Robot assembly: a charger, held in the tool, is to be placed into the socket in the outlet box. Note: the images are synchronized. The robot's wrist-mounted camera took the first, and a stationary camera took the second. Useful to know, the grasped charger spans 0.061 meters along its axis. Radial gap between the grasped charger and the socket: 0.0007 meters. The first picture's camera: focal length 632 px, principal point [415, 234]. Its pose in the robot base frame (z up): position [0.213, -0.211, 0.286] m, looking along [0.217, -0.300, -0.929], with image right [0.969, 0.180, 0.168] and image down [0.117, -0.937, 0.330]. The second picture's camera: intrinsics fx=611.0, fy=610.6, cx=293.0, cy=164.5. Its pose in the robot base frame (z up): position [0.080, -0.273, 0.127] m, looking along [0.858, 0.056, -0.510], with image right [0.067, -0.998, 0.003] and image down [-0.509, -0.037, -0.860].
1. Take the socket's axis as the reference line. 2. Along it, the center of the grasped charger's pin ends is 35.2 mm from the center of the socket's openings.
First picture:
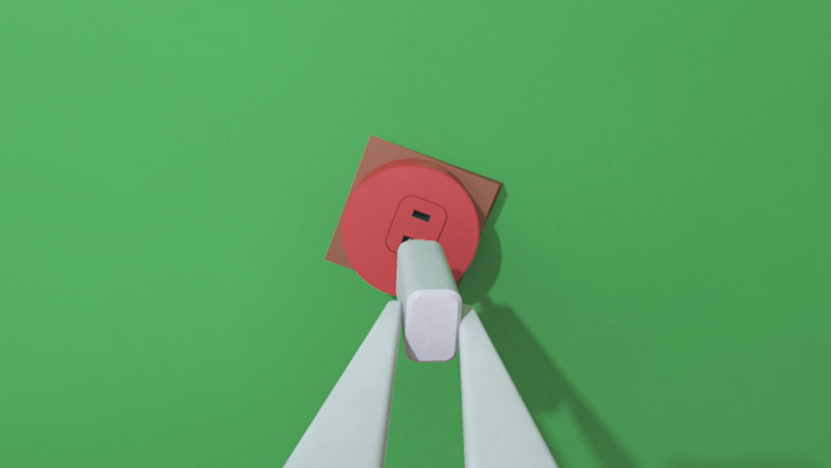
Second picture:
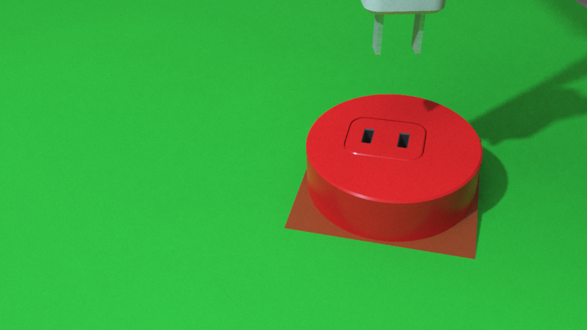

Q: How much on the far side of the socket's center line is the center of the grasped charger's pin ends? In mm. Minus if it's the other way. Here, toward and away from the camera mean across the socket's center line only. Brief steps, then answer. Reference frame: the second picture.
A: The second picture: tip at [395, 51], socket at [385, 138]
The first picture: tip at [415, 255], socket at [416, 228]
Let g be the gap along the axis, d the offset away from the second picture's camera, and s the offset to the right in the second picture
s ≈ 1.3 mm
In the second picture it looks 27.7 mm out along the axis: 0.79 g + 0.61 d = 27.7
In the first picture it looks -0.5 mm across the axis (right is positive): 0.95 d - 0.3 s = -0.5
Solving: g = 35.2 mm, d = -0.1 mm
Answer: -0.1

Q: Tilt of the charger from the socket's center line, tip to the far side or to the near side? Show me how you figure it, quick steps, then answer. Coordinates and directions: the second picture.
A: If it were straight, the charger would be seen about 60° from end-on
It's seen about 66° from end-on
Its back end leans 66 - 60 = 6° to the far side, so its tip points to the near side
Answer: near side

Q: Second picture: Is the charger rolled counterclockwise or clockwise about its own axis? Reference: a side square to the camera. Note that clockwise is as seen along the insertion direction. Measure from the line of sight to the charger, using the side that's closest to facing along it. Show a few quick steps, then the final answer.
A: Across its tip, its midline runs from [373, 51] to [417, 50]
Square to the camera, that would run from [373, 49] to [418, 53]
So it's rolled about 14° counterclockwise
Answer: counterclockwise

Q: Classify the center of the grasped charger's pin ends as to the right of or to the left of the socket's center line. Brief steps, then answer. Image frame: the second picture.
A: Tip at [395, 51], socket at [385, 138]
Gap along the axis ≈ 35.2 mm
Pushed straight in, it lands at [389, 138]
Its miss has a component of 3.8 px right
Scale that way ≈ 2.84 px/mm
Offset = 3.8 / 2.84 = 1.3 mm
Answer: right

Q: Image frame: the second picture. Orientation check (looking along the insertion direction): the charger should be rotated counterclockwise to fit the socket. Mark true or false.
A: False

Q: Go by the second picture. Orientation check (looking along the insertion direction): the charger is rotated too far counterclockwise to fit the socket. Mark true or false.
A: True
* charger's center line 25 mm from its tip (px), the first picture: [421, 281]
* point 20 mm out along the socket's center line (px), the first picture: [416, 241]
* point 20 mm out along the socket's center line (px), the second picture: [388, 90]
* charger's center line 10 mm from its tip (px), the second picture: [399, 21]
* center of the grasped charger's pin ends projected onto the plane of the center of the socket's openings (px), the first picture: [415, 231]
